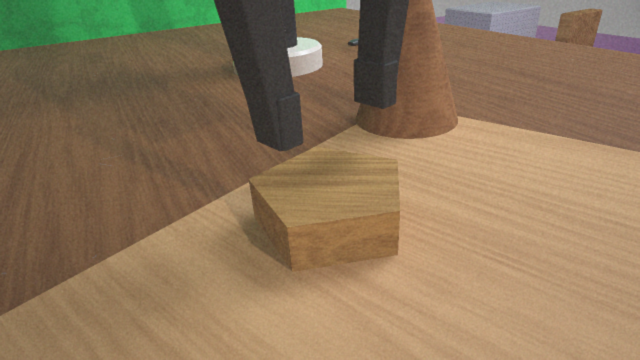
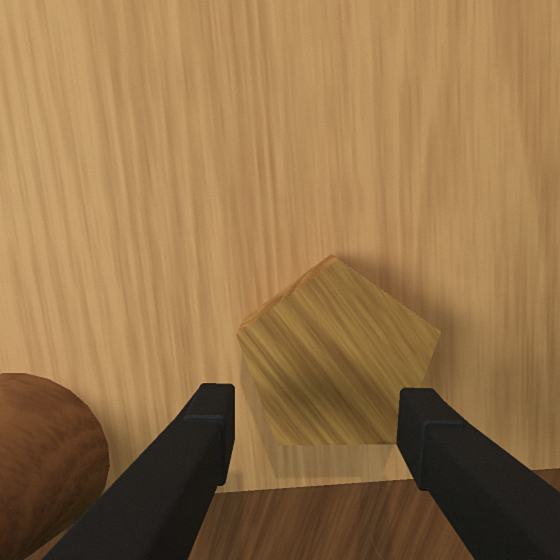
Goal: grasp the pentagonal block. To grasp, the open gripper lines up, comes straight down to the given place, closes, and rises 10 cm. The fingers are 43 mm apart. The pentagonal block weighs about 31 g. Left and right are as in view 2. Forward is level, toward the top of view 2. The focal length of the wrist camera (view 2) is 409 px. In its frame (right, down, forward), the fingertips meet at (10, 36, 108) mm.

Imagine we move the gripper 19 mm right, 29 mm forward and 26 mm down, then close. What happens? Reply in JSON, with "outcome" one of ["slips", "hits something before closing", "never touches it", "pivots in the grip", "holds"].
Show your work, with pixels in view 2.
Open fingertips: (304, 289) and (440, 292)
Their height above the table: 15 mm
Way in: a finger hits the pentagonal block at (302, 316).
Answer: {"outcome": "hits something before closing"}

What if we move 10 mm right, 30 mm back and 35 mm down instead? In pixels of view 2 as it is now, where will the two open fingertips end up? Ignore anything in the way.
(275, 445) and (395, 448)

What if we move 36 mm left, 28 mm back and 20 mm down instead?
(134, 464) and (266, 468)
